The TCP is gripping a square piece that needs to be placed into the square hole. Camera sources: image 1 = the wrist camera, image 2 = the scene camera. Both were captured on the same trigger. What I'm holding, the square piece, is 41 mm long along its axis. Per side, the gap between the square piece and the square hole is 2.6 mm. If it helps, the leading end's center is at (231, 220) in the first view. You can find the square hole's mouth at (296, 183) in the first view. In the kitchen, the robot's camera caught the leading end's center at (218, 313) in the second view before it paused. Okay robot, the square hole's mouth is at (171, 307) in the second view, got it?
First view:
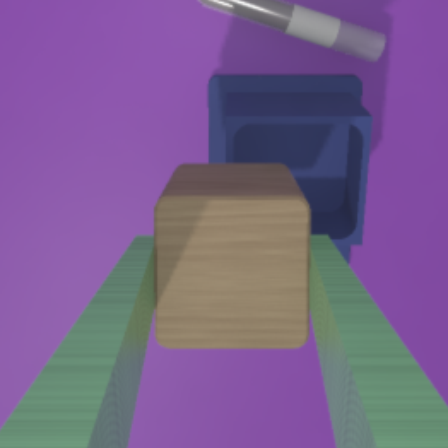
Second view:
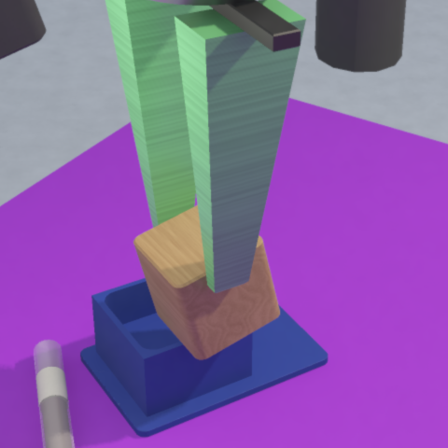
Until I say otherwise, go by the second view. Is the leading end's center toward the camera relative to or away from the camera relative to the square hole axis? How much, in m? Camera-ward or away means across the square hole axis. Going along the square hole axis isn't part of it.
0.0156 m toward
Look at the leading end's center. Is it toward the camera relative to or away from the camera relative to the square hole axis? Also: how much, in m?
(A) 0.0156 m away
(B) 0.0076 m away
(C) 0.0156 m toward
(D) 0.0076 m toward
C
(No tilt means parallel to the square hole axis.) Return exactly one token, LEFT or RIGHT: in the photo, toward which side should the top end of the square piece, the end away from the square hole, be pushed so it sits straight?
RIGHT
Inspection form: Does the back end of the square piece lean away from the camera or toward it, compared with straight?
The back end leans 6° toward the camera.
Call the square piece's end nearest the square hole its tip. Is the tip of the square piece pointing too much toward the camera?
No
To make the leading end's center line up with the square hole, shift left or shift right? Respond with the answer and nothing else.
Left
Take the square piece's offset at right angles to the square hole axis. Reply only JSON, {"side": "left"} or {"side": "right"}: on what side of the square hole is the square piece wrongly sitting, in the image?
{"side": "right"}
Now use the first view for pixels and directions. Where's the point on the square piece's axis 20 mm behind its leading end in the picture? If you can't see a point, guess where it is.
(232, 242)
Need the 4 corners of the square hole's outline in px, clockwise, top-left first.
(233, 123), (364, 123), (355, 239), (232, 239)
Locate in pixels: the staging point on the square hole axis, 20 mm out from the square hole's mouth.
(305, 213)
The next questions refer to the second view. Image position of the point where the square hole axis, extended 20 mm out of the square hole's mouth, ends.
(170, 268)
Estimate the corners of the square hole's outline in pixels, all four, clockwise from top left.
(99, 296), (193, 265), (244, 318), (146, 353)
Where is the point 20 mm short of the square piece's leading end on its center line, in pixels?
(208, 278)
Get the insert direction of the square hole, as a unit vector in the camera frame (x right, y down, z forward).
[-0.08, 0.85, 0.52]
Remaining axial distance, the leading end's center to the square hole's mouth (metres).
0.0073 m
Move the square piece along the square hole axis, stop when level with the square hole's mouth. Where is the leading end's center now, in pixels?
(218, 327)
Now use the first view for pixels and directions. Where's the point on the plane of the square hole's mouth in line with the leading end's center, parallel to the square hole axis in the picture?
(231, 209)
